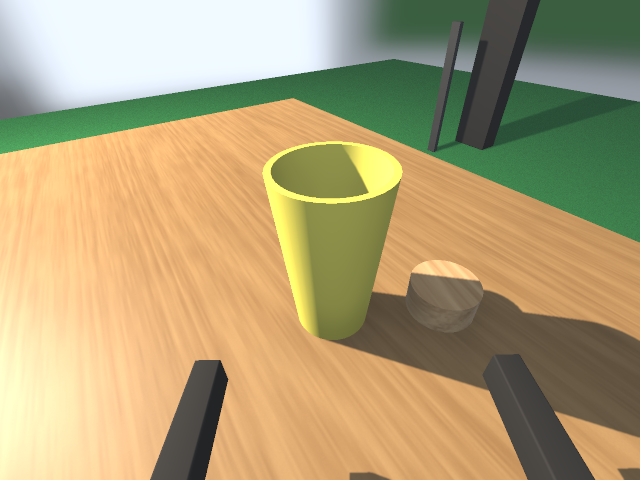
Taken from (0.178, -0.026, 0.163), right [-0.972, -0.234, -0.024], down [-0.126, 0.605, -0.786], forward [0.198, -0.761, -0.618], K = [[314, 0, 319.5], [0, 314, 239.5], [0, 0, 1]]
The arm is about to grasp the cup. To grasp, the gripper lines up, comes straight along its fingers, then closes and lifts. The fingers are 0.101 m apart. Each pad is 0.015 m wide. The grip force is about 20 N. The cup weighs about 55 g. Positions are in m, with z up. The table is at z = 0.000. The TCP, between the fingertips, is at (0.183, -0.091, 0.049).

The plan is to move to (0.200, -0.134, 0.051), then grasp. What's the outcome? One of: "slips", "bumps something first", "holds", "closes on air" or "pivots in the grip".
slips

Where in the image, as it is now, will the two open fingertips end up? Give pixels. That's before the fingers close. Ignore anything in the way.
(232, 281) and (436, 277)
